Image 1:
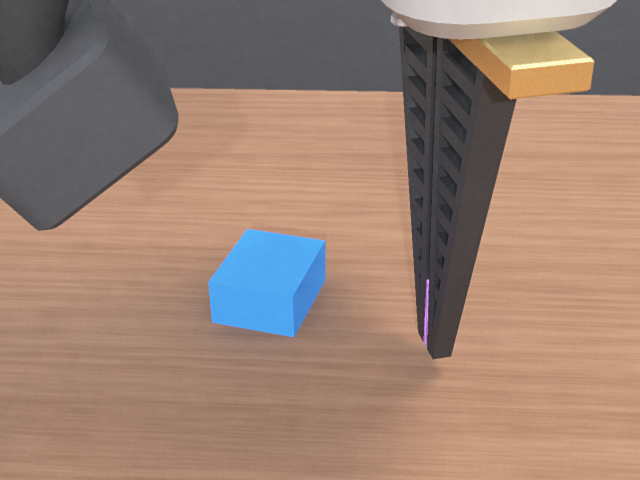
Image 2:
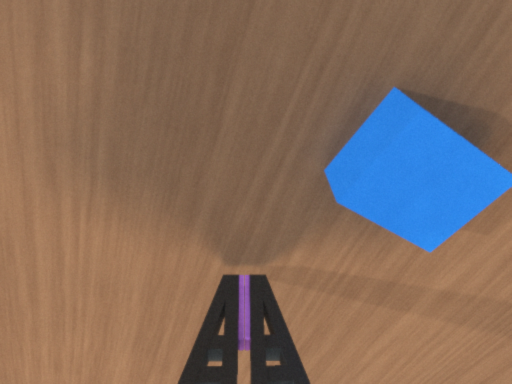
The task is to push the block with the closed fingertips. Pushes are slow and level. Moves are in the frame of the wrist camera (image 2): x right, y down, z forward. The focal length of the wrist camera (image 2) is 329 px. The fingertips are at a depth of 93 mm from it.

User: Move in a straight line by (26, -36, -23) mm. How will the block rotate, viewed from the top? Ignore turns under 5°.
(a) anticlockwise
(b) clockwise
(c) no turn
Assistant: b

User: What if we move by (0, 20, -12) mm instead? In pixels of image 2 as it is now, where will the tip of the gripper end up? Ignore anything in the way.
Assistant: (242, 372)
